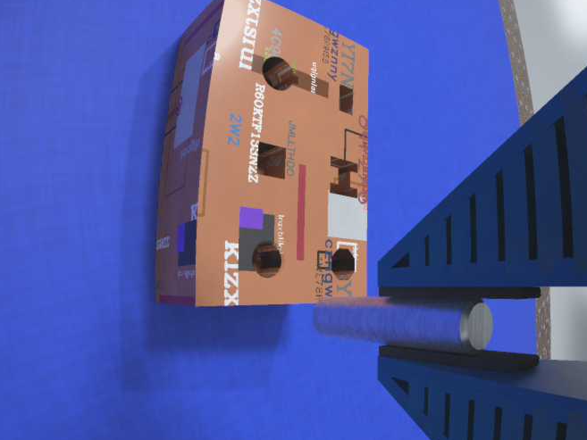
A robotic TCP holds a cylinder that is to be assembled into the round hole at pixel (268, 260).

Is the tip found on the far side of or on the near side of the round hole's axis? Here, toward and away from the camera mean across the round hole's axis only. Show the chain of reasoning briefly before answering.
Tip at x=326, y=316, round hole at x=268, y=260
Gap along the axis ≈ 44.5 mm
Pushed straight in, it lands at x=223, y=308
Its miss has a component of 45.7 px to the near side
Scale that way ≈ 2.96 px/mm
Offset = 45.7 / 2.96 = 15.4 mm
Answer: Near side

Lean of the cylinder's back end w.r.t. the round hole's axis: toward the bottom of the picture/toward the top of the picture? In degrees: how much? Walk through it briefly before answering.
Tip at x=326, y=316
30 mm back along its center line: x=450, y=324
If it were straight, that would be at x=459, y=325
The difference has a component of 2.2 px toward the top of the picture
At about 6.75 px/mm, that's 2.2 / 6.75 = 0.3 mm
Its back end leans asin(0.3 / 30) = 1° that way, so its tip points toward the bottom of the picture
Answer: 1 degree up

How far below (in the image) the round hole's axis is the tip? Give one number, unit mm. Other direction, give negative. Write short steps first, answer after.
Tip at x=326, y=316, round hole at x=268, y=260
Gap along the axis ≈ 44.5 mm
Pushed straight in, it lands at x=223, y=308
Its miss has a component of 46.9 px toward the bottom of the picture
Scale that way ≈ 3.46 px/mm
Offset = 46.9 / 3.46 = 13.6 mm
Answer: 13.6
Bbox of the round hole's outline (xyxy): [253, 242, 282, 277]
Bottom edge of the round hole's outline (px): x=268, y=277
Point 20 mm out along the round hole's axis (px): x=309, y=256
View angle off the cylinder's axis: 36 degrees
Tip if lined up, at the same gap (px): x=378, y=250
